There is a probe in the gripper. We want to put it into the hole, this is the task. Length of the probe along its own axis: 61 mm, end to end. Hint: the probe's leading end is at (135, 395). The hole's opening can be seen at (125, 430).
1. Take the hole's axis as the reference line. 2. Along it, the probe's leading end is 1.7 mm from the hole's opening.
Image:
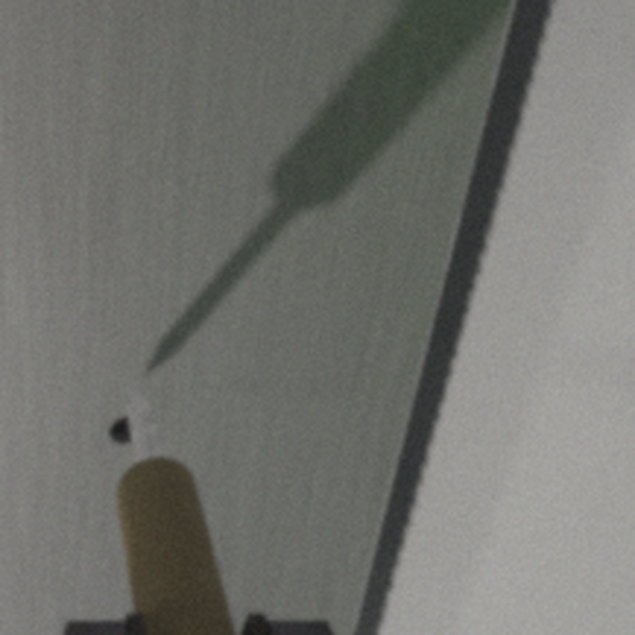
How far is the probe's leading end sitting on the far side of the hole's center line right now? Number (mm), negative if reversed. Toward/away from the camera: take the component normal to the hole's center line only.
-5

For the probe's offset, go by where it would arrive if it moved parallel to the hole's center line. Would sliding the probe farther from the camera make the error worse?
No

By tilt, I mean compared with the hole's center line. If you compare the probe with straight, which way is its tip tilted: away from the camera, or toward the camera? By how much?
Away from the camera, 12 degrees
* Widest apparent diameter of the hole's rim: 34 px
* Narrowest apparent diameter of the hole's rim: 27 px
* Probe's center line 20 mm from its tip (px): (156, 493)
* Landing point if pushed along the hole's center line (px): (133, 385)
